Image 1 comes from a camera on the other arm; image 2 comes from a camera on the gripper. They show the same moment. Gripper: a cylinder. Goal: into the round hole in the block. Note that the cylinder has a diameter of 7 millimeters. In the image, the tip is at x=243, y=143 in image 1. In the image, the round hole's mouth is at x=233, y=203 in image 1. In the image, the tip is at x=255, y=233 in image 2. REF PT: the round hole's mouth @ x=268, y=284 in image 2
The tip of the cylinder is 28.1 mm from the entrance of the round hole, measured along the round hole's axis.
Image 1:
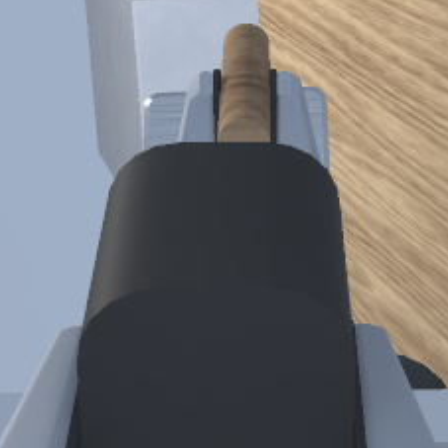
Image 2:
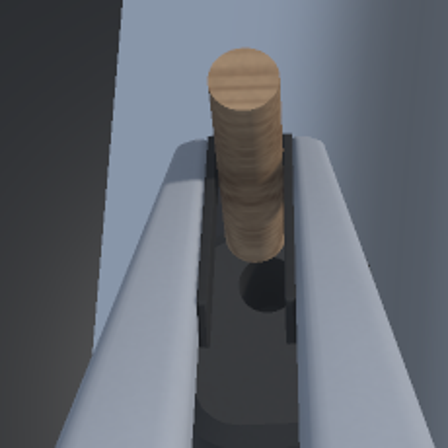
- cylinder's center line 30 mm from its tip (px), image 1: x=246, y=56
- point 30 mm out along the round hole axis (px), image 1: x=238, y=96
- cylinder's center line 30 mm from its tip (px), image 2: x=245, y=102
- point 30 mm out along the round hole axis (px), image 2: x=260, y=179
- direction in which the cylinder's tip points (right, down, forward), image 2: [-0.01, 0.62, 0.79]
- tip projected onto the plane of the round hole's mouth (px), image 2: x=263, y=328
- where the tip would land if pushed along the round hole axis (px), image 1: x=240, y=249
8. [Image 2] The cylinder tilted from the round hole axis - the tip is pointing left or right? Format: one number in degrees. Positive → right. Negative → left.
0
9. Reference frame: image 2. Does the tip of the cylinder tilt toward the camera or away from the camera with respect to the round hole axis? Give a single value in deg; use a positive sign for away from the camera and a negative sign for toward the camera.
0
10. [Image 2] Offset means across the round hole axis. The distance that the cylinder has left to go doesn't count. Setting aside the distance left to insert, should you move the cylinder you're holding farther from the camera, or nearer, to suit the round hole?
Farther
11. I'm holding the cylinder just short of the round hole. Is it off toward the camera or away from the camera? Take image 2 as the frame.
It's off toward the camera.
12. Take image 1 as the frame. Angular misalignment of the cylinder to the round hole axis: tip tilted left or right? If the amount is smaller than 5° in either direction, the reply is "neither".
neither
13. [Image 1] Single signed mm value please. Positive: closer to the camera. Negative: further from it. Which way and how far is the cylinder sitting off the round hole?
-5.9
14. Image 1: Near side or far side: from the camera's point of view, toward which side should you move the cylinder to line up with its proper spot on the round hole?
Near side
